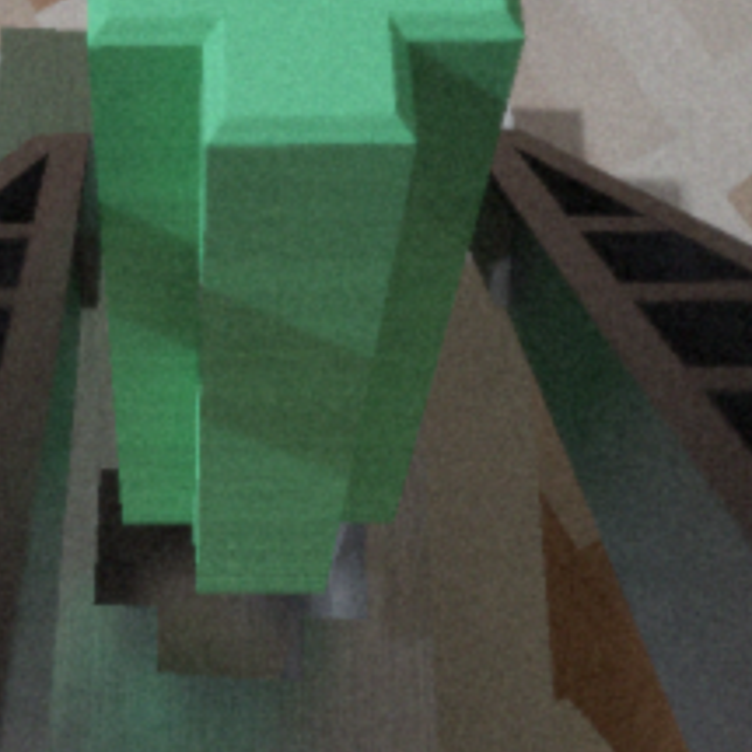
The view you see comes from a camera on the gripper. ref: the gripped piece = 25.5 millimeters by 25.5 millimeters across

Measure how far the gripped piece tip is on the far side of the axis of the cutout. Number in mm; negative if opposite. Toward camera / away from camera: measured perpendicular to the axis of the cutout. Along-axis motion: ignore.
0.2

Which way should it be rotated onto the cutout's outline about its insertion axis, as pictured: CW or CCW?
CW

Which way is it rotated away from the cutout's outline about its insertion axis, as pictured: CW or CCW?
CCW

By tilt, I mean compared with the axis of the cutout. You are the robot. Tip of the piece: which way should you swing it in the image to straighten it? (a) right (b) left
b

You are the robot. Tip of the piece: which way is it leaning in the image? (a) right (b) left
a

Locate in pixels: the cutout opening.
(230, 542)

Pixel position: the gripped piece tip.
(254, 466)

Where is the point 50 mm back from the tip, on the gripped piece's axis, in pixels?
(275, 232)

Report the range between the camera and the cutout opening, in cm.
22.0 cm

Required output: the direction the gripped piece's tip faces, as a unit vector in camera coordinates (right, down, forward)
[0.07, 0.52, 0.85]

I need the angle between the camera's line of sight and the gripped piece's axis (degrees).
20.5 degrees

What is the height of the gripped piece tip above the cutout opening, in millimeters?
22.7 mm

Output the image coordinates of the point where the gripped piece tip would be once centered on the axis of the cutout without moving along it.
(247, 467)

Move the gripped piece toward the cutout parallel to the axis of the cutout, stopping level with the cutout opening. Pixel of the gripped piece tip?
(237, 541)
